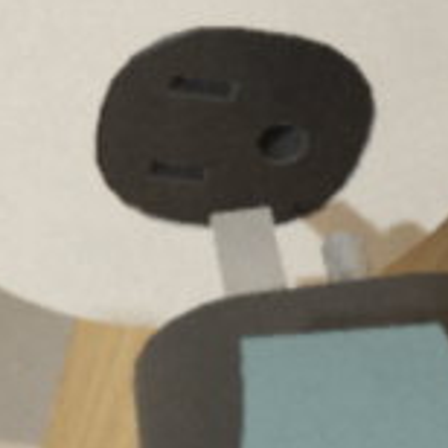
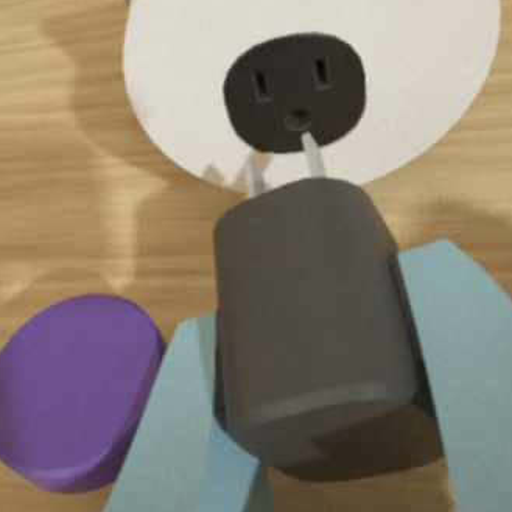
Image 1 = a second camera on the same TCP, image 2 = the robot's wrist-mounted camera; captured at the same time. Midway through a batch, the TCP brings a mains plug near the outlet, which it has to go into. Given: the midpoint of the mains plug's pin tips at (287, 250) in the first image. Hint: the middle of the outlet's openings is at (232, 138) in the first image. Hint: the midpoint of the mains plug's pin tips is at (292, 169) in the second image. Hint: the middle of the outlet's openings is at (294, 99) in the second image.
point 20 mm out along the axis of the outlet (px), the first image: (246, 257)
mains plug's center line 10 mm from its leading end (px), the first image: (303, 315)
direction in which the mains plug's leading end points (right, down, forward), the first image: [-0.04, -0.72, 0.70]
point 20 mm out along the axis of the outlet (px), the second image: (305, 163)
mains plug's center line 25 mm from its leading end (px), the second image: (312, 270)
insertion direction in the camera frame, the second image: [0.02, -0.74, 0.68]
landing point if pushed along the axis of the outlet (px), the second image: (285, 123)
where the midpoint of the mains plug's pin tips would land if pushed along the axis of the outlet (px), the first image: (274, 163)
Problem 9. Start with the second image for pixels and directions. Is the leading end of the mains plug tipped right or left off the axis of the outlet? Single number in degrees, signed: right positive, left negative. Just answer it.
-2
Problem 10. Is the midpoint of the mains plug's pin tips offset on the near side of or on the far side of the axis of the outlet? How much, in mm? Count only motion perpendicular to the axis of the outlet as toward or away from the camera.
6.0 mm to the far side
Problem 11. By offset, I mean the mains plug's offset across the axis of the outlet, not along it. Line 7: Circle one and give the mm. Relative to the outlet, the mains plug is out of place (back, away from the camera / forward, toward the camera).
Back, away from the camera, 6.0 mm
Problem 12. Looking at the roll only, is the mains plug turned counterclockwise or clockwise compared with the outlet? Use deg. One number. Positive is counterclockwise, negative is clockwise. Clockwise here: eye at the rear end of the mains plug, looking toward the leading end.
+16
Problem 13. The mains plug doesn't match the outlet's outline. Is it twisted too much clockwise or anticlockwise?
anticlockwise
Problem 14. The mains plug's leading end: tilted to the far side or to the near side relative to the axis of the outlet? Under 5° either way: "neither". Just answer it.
neither
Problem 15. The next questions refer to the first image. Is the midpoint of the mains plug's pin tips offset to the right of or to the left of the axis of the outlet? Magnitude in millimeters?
4.5 mm right
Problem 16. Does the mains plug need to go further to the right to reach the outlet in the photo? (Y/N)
N
